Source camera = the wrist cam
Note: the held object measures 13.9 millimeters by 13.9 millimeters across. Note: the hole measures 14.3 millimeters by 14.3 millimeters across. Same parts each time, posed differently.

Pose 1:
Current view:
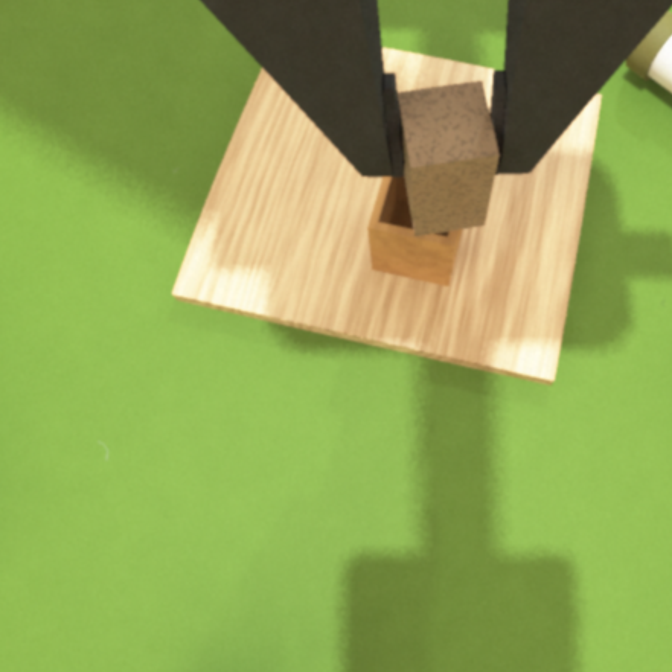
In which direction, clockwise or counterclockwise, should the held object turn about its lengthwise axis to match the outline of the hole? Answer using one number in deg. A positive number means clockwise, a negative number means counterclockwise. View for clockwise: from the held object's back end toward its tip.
+23

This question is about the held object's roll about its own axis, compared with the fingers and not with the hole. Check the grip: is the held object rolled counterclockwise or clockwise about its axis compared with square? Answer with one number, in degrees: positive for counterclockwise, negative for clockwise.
+9

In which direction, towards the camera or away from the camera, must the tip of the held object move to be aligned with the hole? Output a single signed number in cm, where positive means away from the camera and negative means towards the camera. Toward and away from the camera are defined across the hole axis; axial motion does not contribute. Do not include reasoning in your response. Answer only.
+0.1

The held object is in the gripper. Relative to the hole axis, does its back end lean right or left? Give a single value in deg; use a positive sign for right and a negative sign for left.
-1

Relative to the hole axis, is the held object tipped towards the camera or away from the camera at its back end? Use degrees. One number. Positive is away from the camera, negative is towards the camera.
-7
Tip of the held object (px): (443, 198)

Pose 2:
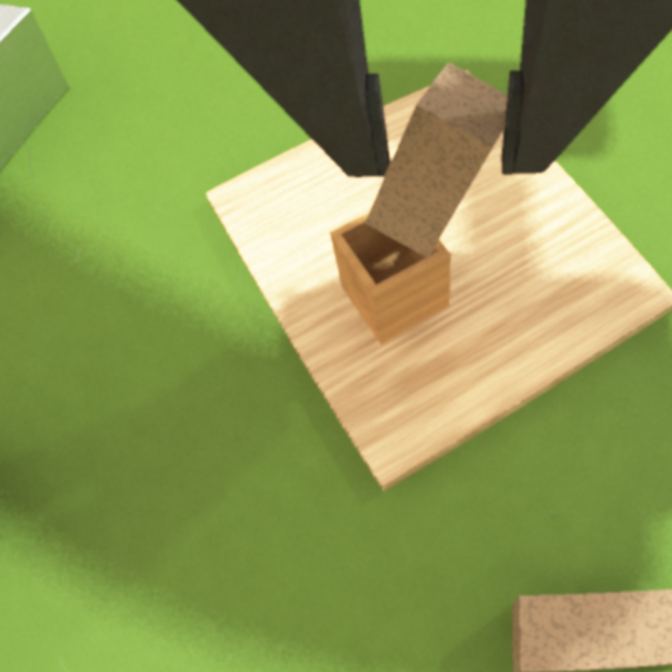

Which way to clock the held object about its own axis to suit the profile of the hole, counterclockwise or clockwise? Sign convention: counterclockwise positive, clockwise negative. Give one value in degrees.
-34

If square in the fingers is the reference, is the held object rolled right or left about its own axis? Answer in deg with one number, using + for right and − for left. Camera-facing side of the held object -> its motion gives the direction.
-24

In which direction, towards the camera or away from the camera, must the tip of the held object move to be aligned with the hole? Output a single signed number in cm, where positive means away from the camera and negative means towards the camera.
-0.2

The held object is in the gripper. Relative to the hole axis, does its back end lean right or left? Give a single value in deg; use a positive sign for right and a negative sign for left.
+19

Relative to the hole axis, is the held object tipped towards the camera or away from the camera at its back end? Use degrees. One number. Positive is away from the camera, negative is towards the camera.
0
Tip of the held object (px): (410, 217)

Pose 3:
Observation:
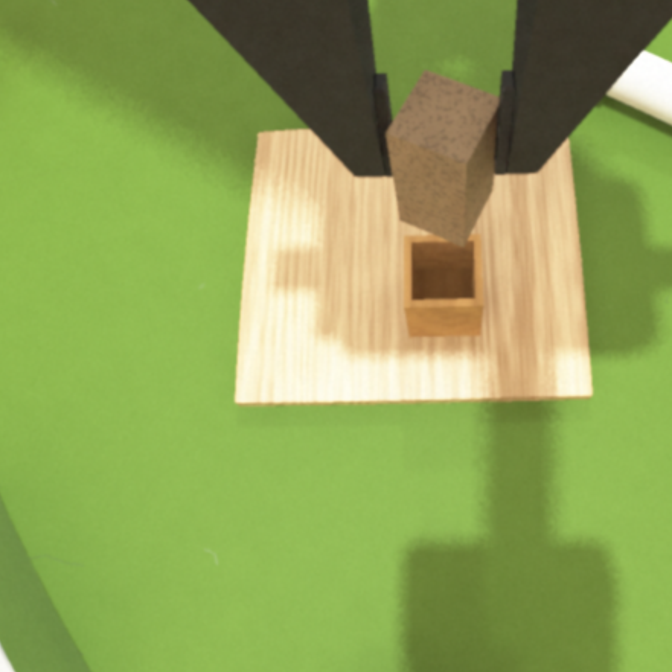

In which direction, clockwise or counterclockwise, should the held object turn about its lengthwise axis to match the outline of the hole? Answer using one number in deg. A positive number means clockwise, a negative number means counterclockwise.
-26

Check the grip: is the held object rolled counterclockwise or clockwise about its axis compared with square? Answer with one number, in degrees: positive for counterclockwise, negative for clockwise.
-26

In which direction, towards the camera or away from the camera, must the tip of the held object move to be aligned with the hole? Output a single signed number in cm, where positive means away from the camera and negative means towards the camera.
-0.4

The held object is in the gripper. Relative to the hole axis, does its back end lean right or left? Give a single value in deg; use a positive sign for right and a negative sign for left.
0

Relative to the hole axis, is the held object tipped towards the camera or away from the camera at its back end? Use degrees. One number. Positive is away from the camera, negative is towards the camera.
-1
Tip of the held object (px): (446, 205)

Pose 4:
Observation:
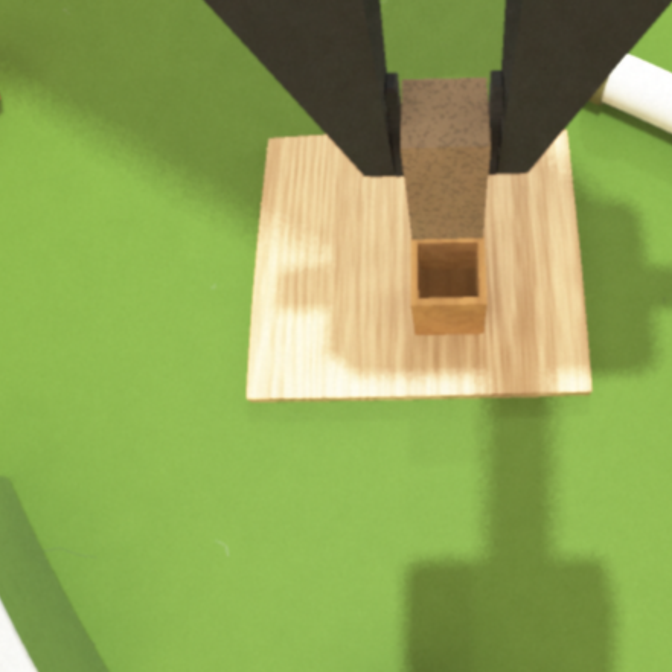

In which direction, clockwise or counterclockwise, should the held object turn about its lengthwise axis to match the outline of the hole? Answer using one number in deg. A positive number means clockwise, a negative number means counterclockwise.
0

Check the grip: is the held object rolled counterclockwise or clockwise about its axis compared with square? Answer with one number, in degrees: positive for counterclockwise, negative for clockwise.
0

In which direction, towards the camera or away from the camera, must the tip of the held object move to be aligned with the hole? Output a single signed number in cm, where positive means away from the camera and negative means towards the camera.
0.0

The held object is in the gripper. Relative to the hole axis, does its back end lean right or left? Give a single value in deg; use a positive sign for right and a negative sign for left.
0

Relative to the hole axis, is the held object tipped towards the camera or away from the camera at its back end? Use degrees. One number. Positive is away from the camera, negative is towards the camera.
0
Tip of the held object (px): (446, 207)

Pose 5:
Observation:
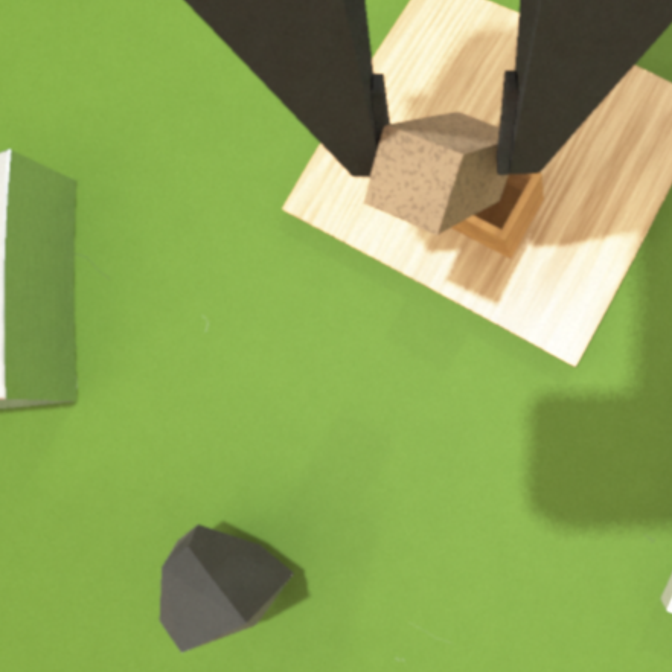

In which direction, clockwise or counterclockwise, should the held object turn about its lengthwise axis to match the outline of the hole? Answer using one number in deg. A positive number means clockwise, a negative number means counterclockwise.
+4

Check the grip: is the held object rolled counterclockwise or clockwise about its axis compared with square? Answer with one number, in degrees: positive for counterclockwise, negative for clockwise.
-19

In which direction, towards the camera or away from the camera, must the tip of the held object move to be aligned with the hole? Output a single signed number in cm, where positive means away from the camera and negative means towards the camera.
0.0

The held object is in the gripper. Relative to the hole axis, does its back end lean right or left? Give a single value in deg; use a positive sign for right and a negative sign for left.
-21

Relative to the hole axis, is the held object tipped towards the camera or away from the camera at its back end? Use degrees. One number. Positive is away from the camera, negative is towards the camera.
-21
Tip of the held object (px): (478, 155)
